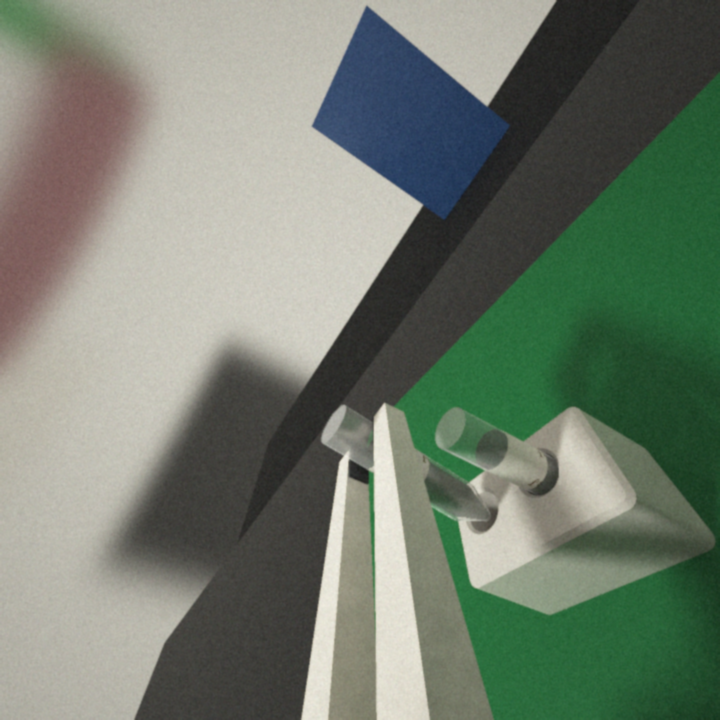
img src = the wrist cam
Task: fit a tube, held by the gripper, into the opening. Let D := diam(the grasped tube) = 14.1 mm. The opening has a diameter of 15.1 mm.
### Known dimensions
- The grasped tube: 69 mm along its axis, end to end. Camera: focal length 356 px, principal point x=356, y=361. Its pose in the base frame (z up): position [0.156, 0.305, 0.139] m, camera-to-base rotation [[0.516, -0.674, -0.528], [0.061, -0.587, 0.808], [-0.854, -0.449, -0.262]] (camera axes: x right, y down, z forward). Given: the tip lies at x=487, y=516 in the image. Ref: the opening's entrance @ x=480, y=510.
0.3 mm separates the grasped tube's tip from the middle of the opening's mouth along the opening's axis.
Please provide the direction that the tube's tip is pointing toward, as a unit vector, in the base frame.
[-0.07, -0.08, -0.99]

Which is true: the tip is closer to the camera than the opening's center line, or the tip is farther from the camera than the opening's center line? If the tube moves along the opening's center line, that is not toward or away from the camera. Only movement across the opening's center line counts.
Closer

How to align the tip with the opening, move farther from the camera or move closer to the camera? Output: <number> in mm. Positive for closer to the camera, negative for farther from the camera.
-4.5

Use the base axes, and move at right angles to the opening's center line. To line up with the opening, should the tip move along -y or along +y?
+y

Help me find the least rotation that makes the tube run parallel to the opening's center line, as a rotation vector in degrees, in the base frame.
[4, -4, 0]

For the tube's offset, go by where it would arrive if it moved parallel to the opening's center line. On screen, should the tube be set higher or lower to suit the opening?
higher

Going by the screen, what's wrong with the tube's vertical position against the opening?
It's low

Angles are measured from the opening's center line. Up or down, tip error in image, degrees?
Down 6°

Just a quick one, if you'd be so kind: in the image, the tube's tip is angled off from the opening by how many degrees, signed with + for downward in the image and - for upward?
+6°

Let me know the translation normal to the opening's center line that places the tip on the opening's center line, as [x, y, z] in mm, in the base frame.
[-2.5, 3.9, 0.0]
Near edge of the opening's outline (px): x=494, y=516
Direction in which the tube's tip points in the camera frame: [0.81, 0.54, 0.24]
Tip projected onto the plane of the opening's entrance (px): x=487, y=516
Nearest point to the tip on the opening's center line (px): x=480, y=509
